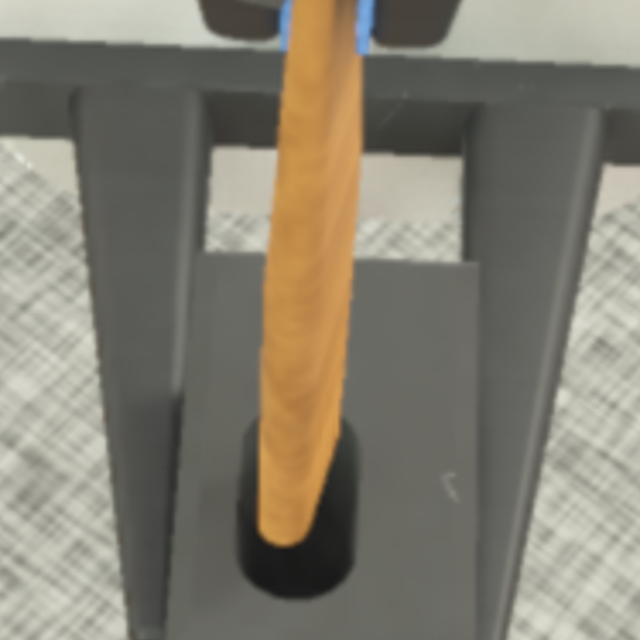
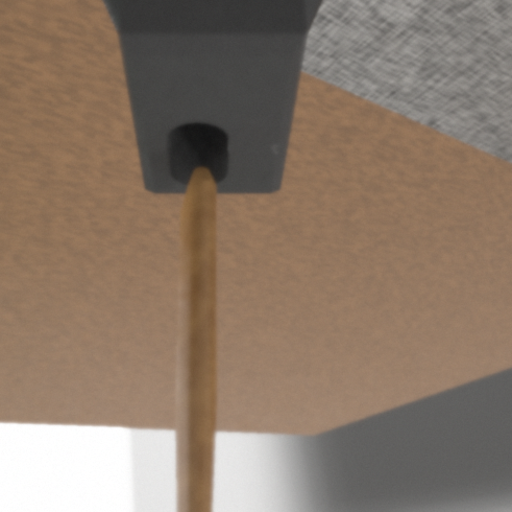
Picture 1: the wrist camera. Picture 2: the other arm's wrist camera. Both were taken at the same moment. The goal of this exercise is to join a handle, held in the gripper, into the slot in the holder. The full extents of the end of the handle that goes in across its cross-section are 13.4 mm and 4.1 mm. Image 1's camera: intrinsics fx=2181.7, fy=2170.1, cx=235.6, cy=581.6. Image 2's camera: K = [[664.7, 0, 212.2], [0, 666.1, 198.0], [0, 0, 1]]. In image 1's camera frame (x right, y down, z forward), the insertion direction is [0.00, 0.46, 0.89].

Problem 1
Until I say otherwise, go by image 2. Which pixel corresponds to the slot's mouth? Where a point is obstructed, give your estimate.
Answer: (198, 156)
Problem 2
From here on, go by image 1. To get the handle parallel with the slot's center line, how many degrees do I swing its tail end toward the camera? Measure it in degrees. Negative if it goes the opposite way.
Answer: -1
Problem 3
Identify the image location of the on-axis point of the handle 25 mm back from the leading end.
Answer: (306, 337)
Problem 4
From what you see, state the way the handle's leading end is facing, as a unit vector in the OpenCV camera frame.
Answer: [0.00, 0.44, 0.90]
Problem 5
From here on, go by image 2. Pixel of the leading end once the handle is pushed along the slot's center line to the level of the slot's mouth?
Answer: (198, 162)
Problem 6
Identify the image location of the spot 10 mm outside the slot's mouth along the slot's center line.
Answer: (197, 207)
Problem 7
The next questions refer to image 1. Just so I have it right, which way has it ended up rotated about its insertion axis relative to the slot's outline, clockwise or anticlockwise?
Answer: Clockwise
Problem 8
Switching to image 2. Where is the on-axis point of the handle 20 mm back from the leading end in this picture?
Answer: (196, 289)
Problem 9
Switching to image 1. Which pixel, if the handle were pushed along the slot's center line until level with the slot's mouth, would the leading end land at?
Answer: (296, 517)
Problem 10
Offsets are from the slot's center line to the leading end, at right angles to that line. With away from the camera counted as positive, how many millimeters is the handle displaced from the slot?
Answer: -2 mm
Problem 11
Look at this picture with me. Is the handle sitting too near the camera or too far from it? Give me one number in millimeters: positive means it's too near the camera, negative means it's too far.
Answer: +2 mm
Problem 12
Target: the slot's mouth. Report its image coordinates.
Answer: (298, 499)
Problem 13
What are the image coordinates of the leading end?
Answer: (297, 498)
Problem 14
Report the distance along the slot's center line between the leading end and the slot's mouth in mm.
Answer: 3 mm
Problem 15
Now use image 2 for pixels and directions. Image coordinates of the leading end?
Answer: (197, 179)
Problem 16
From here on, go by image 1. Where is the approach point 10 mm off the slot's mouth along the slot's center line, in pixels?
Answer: (301, 439)
